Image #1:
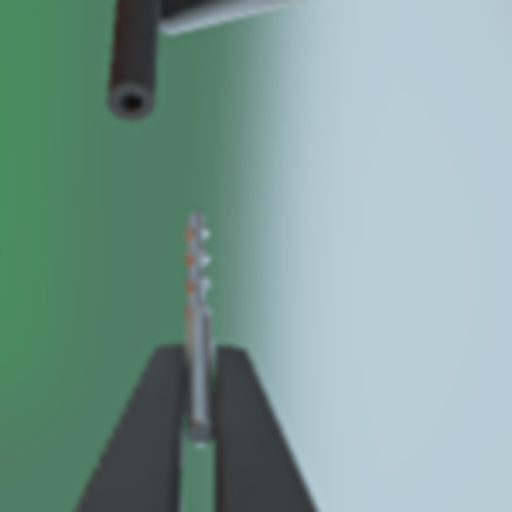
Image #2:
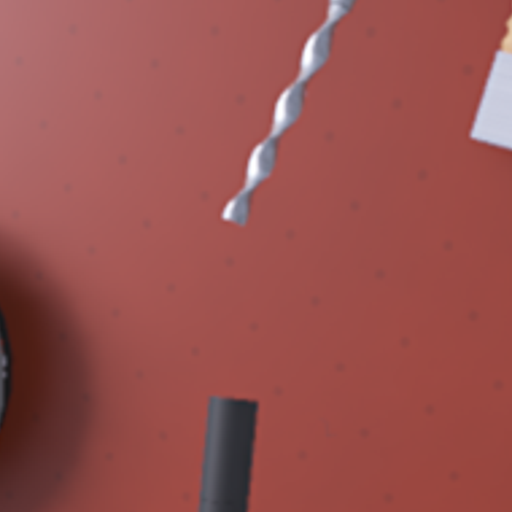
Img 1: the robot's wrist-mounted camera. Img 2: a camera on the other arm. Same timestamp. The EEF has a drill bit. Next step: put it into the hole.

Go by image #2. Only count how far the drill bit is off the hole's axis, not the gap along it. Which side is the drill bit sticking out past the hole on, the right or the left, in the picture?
left
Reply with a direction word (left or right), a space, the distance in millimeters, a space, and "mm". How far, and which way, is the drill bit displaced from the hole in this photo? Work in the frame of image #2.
left 2.3 mm
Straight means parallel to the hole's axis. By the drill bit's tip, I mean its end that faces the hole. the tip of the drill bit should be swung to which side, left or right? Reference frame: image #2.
right
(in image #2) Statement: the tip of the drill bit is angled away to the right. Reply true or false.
false
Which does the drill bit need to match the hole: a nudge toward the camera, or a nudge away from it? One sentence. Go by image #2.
It needs a nudge away from the camera.
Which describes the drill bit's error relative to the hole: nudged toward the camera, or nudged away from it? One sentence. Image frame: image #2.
It's nudged toward the camera.
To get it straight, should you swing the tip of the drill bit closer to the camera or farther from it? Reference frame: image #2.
closer
